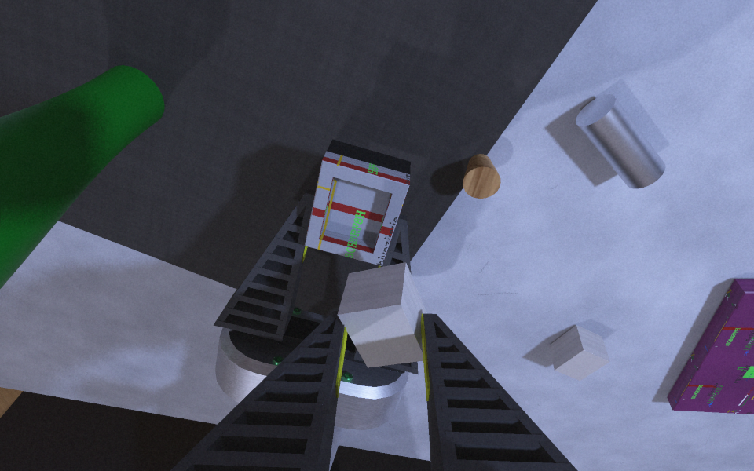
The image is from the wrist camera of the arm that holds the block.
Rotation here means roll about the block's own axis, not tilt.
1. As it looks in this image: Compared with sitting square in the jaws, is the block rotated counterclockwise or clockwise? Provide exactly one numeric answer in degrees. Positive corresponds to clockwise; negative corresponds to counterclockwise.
-21
